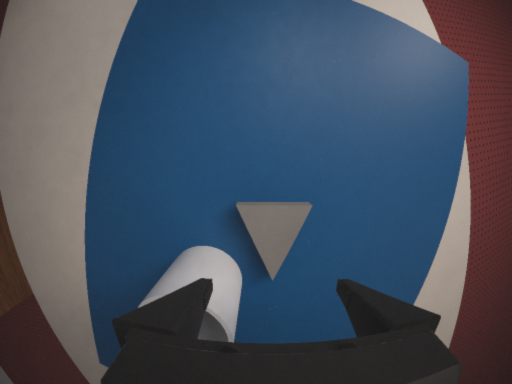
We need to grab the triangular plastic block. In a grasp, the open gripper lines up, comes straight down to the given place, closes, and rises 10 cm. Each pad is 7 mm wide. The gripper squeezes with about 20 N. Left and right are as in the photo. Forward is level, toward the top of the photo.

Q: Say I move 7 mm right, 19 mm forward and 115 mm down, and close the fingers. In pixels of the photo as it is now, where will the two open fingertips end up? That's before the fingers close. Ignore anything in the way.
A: (241, 205) and (309, 207)

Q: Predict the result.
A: A finger hits the triangular plastic block on the way in.
